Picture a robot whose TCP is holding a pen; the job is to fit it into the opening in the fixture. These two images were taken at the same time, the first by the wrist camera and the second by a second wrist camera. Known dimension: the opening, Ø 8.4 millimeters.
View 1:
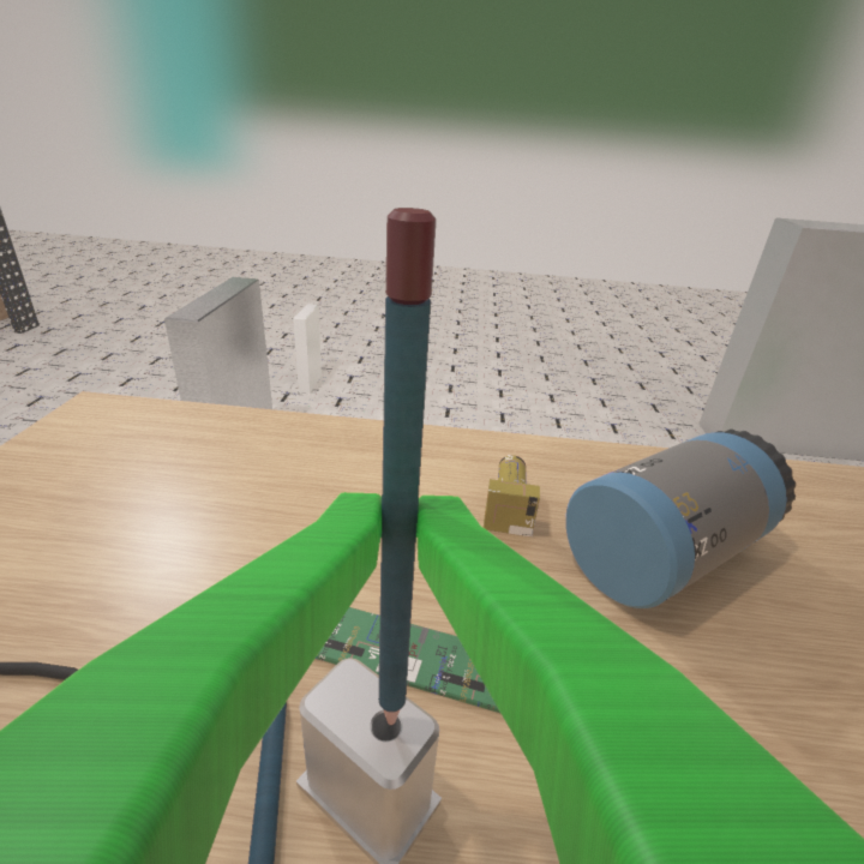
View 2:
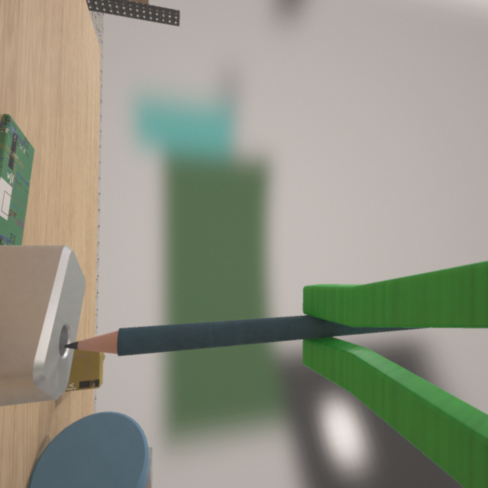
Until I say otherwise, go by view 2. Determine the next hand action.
Move the pen 1.5 mm toward the top of the picture. Then push it straight in.
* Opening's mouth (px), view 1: (386, 725)
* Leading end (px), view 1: (391, 727)
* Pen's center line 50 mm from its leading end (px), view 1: (396, 606)
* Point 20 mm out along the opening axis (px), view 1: (387, 682)
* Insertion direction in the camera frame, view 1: [-0.06, 0.86, 0.51]
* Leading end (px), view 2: (64, 346)
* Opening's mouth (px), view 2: (65, 340)
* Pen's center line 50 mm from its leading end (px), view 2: (243, 332)
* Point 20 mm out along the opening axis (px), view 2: (142, 334)
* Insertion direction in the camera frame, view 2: [-0.97, 0.00, -0.25]
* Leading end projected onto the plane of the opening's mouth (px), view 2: (64, 346)
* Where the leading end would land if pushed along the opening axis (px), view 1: (391, 727)
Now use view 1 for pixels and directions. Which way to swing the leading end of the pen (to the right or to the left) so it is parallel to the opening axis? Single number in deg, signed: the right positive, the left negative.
0.0
